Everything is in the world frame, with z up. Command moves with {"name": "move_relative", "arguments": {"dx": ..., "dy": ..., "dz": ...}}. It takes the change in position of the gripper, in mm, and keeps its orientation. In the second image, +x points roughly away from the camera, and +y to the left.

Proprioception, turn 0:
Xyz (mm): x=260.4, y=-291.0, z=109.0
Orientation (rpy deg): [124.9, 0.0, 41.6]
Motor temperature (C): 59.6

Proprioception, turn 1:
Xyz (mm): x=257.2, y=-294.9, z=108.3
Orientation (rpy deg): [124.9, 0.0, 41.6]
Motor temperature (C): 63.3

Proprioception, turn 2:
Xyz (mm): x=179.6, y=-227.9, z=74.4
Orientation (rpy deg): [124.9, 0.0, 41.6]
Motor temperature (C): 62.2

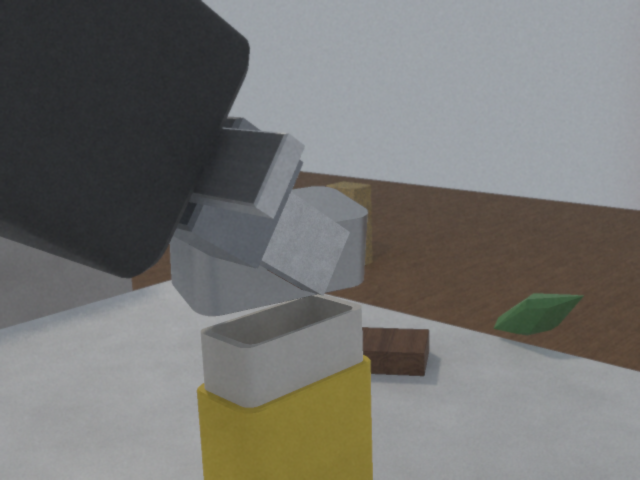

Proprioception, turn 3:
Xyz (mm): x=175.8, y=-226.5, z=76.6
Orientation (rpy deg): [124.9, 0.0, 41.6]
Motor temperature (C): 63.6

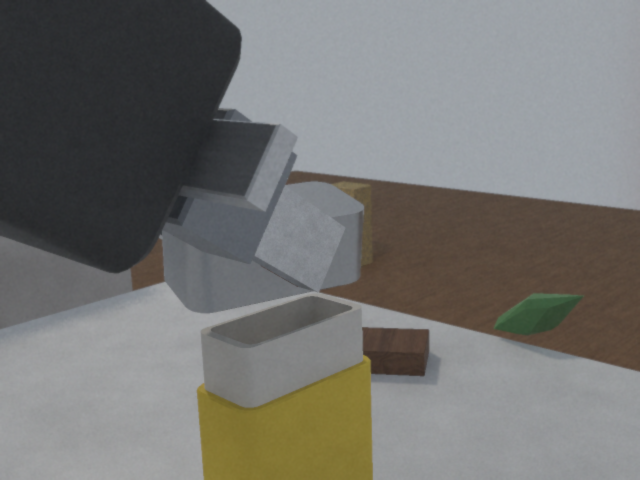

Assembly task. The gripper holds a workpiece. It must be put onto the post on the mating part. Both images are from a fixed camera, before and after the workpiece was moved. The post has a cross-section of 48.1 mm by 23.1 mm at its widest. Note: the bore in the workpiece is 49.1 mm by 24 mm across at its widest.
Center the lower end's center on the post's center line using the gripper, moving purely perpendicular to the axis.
{"name": "move_relative", "arguments": {"dx": 4.1, "dy": -5.2, "dz": 0.0}}
